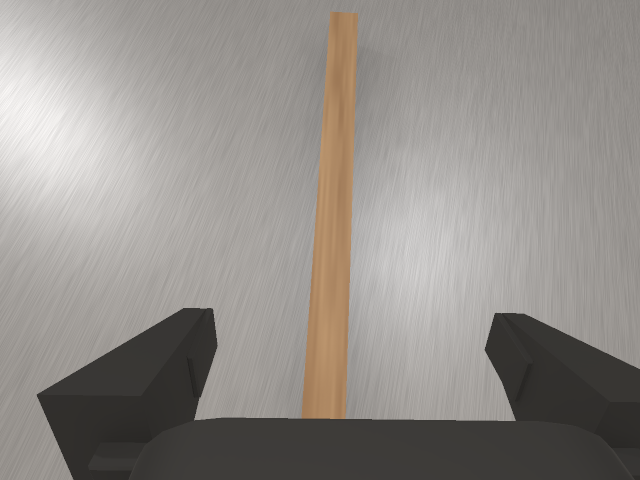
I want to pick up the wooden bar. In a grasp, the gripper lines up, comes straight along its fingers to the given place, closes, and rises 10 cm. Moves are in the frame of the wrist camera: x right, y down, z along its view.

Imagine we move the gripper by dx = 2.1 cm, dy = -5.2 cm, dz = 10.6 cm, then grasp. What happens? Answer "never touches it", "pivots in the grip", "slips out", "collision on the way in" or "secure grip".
secure grip

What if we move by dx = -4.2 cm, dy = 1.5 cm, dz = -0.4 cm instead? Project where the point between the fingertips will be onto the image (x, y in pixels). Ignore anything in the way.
[217, 381]

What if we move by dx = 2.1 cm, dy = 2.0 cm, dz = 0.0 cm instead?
[418, 392]

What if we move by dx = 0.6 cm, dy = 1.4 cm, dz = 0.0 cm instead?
[371, 372]

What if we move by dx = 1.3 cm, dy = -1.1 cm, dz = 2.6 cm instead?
[379, 284]
